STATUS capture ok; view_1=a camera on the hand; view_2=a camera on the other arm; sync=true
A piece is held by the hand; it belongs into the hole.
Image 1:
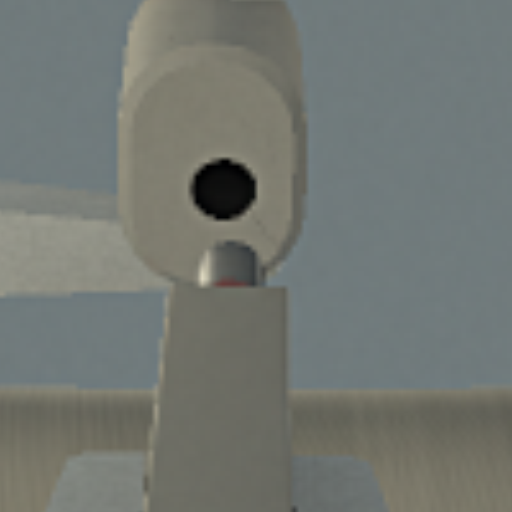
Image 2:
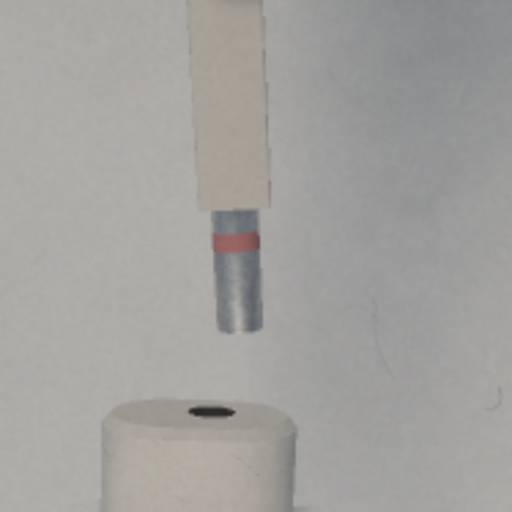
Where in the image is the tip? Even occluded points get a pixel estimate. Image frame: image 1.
[230, 271]
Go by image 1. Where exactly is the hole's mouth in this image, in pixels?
[223, 189]
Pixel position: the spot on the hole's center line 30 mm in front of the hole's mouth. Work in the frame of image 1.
[222, 339]
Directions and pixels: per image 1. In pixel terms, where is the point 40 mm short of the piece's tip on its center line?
[221, 463]
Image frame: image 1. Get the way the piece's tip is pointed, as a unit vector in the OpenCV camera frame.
[0.03, -0.34, 0.94]
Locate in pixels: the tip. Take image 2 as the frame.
[240, 329]
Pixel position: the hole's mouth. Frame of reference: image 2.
[211, 411]
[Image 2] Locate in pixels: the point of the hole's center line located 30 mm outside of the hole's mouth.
[219, 167]
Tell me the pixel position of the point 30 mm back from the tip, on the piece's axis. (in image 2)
[228, 78]
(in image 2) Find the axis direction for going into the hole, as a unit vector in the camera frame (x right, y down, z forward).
[-0.03, 0.97, 0.24]
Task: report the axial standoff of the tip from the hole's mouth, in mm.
10.4 mm
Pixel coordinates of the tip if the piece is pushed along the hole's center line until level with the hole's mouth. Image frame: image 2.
[237, 411]
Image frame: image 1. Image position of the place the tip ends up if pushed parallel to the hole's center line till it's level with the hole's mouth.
[230, 222]
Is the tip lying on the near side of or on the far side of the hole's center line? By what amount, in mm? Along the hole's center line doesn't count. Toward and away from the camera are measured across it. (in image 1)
Far side, 3.2 mm
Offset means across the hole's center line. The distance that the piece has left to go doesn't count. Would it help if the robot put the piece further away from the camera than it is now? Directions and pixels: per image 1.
No
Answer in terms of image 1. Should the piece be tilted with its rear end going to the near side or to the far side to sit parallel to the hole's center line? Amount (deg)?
Far side, 5 deg
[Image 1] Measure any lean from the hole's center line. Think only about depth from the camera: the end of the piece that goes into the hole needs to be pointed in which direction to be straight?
Toward the camera
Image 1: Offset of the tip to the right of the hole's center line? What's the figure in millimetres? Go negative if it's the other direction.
0.7
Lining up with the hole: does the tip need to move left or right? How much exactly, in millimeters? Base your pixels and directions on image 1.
Left, 0.7 mm
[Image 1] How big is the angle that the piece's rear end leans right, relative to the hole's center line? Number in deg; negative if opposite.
-1
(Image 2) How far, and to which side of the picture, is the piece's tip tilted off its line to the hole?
5° to the right
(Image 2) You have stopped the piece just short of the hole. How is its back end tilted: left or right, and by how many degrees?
Left, 5°
